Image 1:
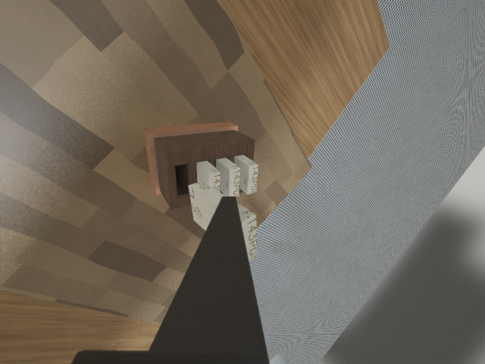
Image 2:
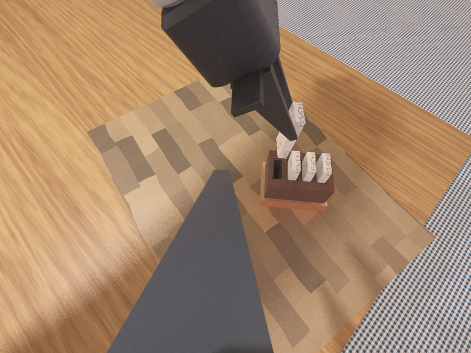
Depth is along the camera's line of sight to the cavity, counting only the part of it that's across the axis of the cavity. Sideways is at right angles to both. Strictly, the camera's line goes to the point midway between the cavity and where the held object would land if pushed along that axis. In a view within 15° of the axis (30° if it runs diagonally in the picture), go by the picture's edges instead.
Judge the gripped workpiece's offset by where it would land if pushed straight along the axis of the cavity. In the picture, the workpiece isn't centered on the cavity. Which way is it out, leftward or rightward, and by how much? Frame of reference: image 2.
Leftward, 4 mm
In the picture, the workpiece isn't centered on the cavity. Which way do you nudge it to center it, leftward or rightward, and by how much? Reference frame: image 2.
Rightward, 4 mm
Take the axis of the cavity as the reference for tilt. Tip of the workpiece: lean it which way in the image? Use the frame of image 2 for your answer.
Right
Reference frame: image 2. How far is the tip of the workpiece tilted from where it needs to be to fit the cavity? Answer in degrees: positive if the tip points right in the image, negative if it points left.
-6°
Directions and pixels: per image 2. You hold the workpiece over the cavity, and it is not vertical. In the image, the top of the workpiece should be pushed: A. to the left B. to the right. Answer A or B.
A
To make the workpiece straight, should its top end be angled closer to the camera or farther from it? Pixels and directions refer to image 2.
It should be angled closer to the camera.
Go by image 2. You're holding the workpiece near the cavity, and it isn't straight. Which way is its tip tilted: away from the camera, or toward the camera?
toward
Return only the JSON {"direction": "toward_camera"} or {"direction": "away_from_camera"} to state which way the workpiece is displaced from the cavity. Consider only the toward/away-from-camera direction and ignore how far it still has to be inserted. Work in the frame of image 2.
{"direction": "away_from_camera"}
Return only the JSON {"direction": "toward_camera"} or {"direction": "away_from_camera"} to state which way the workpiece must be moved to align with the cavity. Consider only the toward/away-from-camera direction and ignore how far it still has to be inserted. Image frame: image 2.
{"direction": "toward_camera"}
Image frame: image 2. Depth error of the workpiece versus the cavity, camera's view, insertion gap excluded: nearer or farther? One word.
farther
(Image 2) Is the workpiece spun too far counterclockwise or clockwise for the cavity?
Counterclockwise
